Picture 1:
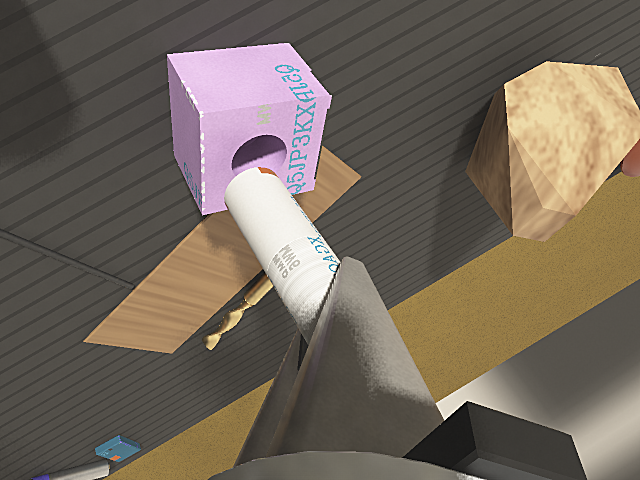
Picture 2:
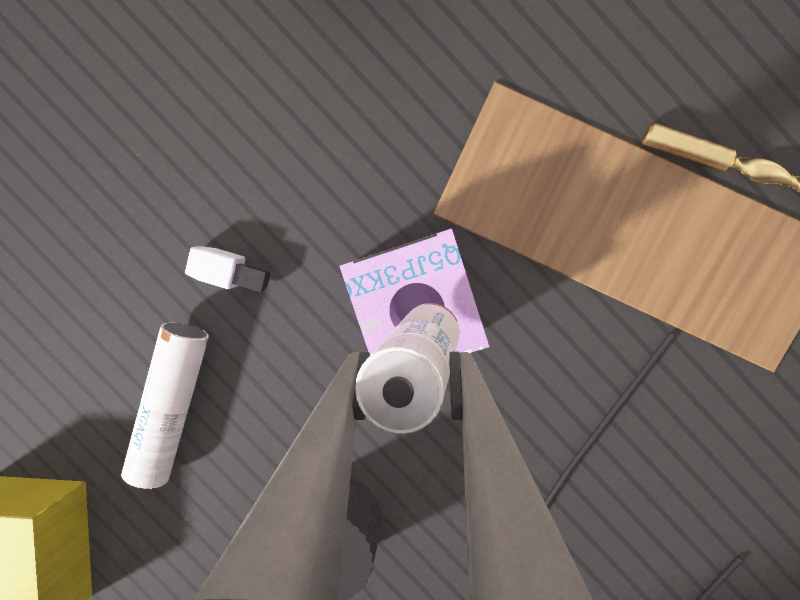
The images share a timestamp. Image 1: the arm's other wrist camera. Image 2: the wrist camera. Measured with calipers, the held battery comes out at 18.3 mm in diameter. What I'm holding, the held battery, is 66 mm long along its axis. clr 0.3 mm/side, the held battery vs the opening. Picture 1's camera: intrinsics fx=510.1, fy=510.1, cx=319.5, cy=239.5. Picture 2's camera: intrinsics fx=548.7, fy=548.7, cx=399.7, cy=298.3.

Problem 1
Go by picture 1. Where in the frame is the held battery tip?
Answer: [251, 191]
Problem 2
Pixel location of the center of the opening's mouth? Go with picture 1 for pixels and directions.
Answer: [259, 159]
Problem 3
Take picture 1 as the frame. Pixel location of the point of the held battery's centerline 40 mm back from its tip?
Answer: [312, 282]
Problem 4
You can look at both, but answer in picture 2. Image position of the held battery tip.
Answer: [431, 331]
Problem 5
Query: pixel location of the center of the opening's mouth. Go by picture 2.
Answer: [417, 310]
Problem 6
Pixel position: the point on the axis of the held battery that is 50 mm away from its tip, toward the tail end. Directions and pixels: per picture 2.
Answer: [409, 372]
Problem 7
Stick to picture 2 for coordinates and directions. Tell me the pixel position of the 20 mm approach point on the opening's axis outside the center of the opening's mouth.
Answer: [413, 320]
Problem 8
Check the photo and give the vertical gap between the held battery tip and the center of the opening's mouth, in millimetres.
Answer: 9.9 mm
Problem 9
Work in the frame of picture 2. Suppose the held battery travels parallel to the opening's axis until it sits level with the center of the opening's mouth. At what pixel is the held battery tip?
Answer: [432, 325]
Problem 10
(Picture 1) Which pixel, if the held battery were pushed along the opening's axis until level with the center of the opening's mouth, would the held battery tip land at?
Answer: [240, 170]
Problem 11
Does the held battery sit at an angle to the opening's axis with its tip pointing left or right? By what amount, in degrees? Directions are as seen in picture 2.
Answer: right, 4.2°
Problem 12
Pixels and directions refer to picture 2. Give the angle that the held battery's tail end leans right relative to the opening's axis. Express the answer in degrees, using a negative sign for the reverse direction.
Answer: -4.2
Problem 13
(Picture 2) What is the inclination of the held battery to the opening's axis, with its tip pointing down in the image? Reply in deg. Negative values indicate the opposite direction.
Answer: -0.3
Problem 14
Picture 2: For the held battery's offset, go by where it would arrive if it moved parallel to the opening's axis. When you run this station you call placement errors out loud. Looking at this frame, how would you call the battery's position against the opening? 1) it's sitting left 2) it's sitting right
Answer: 2
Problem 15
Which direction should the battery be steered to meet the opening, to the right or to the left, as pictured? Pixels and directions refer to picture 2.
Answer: It should be steered to the left.
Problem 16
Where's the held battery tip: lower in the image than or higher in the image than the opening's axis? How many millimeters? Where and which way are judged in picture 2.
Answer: lower, 5.1 mm
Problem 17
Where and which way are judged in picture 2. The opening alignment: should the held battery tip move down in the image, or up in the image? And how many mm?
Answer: up, 5.1 mm
